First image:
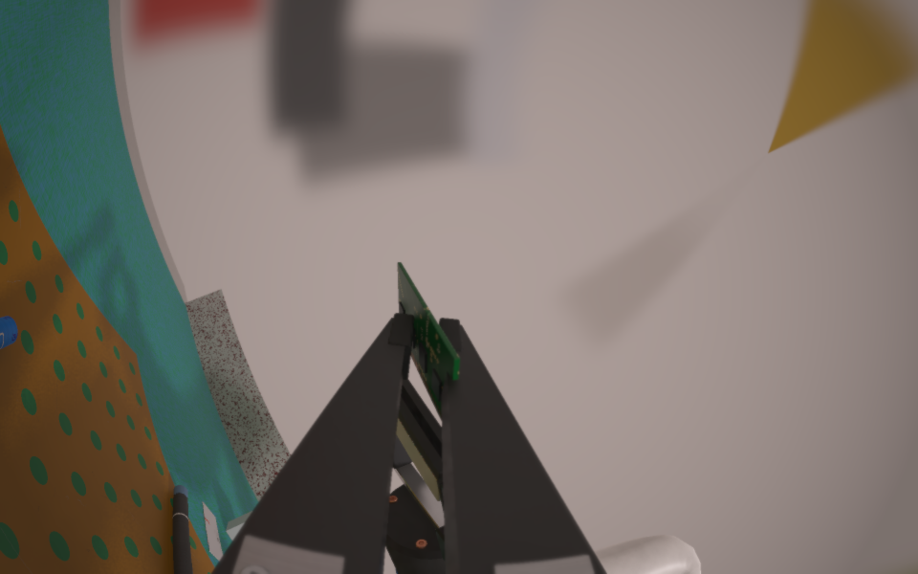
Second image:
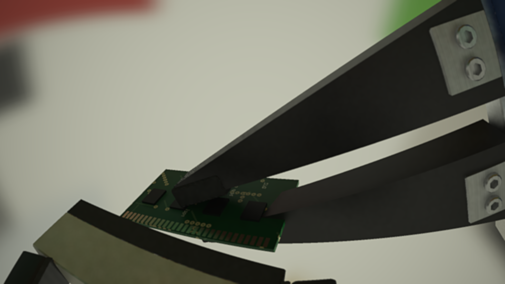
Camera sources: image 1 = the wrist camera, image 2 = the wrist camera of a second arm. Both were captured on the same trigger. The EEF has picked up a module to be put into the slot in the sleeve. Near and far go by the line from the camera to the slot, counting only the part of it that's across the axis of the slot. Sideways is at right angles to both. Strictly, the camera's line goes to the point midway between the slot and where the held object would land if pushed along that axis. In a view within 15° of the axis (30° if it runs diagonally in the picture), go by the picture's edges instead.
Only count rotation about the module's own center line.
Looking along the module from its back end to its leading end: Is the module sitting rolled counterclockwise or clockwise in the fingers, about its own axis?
Counterclockwise
